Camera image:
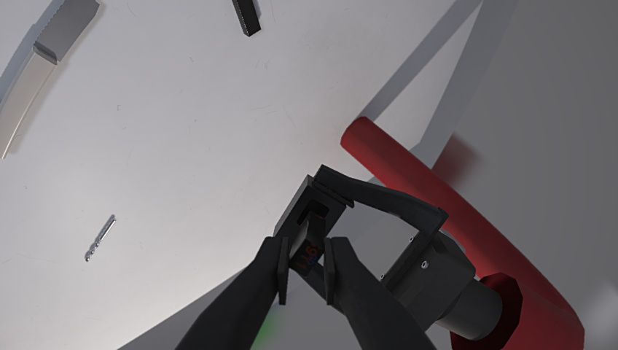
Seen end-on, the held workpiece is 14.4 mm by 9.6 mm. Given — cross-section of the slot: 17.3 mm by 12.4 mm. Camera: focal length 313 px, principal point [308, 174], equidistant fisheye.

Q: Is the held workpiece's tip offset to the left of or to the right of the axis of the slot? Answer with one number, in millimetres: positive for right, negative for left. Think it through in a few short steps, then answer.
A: Tip at [310, 225], slot at [312, 215]
Gap along the axis ≈ 9.4 mm
Pushed straight in, it lands at [310, 218]
Its miss has a component of 2.0 px left
Scale that way ≈ 1.81 px/mm
Offset = 2.0 / 1.81 = 1.1 mm
So: -1.1
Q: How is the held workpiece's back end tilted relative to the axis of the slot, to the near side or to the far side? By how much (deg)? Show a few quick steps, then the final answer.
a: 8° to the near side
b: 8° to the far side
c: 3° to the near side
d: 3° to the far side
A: If it were straight, the held workpiece would be seen about 25° from end-on
It's seen about 17° from end-on
Its back end leans 25 - 17 = 8° to the near side, so its tip points to the far side
So: a
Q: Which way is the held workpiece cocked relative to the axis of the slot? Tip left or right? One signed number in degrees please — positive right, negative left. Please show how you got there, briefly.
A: Tip at [310, 225]
30 mm back along its center line: [307, 245]
If it were straight, that would be at [311, 254]
The difference has a component of 3.3 px left
At about 2.29 px/mm, that's 3.3 / 2.29 = 1.4 mm
Its back end leans asin(1.4 / 30) = 3° that way, so its tip points right
So: 3
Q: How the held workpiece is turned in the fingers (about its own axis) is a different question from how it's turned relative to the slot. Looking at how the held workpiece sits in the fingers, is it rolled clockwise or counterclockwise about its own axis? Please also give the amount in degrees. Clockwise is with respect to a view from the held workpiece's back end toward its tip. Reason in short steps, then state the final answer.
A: Across its tip, its midline runs from [303, 221] to [318, 230]
Square in the fingers, that would run from [301, 225] to [320, 226]
So it's rolled about 32° clockwise
So: clockwise, 32°
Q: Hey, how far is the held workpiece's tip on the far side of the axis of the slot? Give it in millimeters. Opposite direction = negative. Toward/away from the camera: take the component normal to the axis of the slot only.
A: 1.7
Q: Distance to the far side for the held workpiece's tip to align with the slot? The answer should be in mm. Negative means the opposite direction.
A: -1.7
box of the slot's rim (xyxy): [295, 197, 330, 233]
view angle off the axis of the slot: 23°
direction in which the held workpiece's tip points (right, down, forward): [0.05, -0.13, 0.99]
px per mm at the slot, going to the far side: 1.7
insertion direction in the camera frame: [0.00, -0.27, 0.96]
